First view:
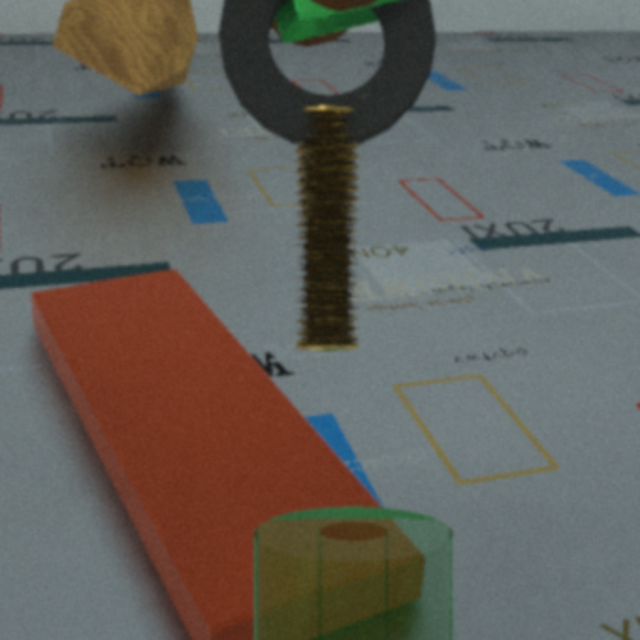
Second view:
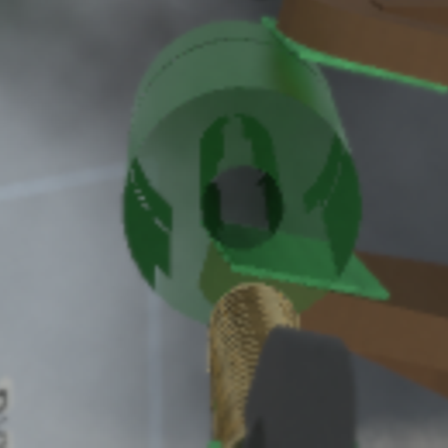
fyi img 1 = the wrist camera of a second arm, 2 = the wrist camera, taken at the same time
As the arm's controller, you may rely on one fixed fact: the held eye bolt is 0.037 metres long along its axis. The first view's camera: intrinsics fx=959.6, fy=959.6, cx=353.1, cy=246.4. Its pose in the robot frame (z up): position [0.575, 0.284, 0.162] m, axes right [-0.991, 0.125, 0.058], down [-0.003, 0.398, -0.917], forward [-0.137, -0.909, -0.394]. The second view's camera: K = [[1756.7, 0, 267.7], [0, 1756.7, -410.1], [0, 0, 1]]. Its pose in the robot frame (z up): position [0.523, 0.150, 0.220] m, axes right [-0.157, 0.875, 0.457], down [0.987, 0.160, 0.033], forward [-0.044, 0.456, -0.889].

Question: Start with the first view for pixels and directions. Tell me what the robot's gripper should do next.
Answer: Shift the held eye bolt 2 mm to the right and 1 mm further from the camera. Then slide it straight in.
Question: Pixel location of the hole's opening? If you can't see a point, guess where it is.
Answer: (353, 531)
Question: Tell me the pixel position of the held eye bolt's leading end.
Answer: (327, 348)
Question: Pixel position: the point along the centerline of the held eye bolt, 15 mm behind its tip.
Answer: (327, 181)
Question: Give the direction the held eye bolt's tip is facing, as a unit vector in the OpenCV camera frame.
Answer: [0.00, 1.00, -0.02]
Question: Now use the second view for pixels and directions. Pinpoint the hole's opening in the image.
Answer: (242, 207)
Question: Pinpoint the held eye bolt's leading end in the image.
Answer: (253, 326)
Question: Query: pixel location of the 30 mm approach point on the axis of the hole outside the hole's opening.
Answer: (259, 371)
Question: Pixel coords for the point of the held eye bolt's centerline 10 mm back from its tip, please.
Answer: (260, 390)
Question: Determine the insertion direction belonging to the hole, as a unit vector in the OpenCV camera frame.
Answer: [-0.05, 0.04, 1.00]
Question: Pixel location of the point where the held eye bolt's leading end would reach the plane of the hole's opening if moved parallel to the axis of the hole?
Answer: (244, 241)
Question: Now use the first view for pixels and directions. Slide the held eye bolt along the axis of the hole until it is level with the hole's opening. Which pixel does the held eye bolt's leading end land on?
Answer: (327, 533)
